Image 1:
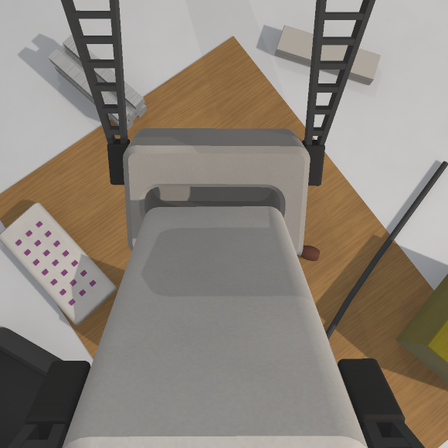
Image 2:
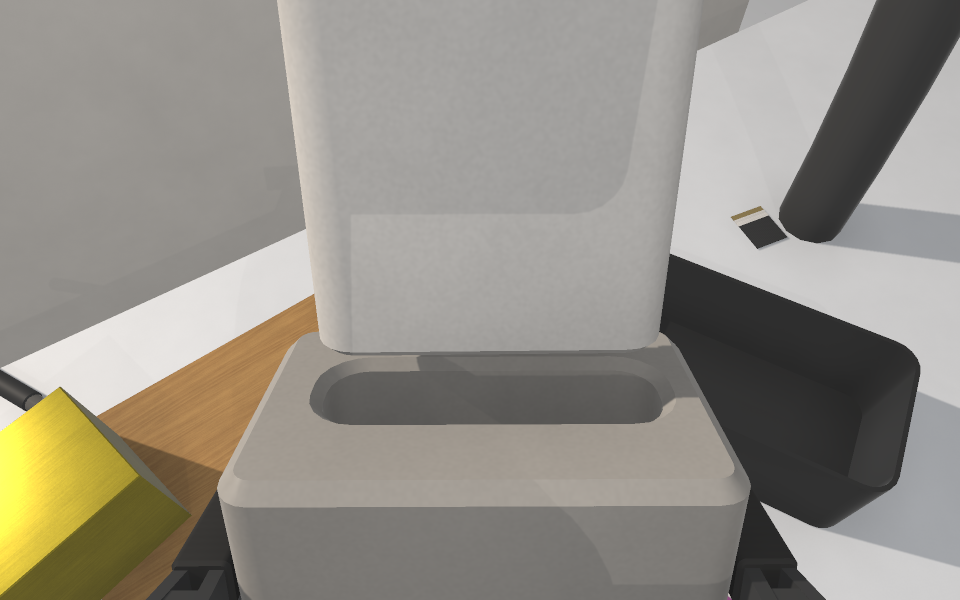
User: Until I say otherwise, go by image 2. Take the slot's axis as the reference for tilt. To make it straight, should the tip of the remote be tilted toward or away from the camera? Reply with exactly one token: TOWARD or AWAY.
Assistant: TOWARD
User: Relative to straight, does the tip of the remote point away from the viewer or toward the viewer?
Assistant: away
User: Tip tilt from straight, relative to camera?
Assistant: 1.5° away from the camera.
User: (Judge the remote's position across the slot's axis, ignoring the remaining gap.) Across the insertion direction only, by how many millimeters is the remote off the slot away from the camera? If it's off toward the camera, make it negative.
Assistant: +3.5 mm
